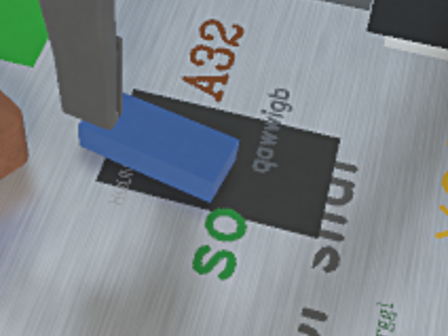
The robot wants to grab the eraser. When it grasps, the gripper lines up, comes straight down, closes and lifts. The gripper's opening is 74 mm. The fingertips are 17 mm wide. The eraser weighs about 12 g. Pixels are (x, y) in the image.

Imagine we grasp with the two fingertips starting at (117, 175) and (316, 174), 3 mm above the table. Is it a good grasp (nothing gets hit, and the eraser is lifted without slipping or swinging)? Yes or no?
No
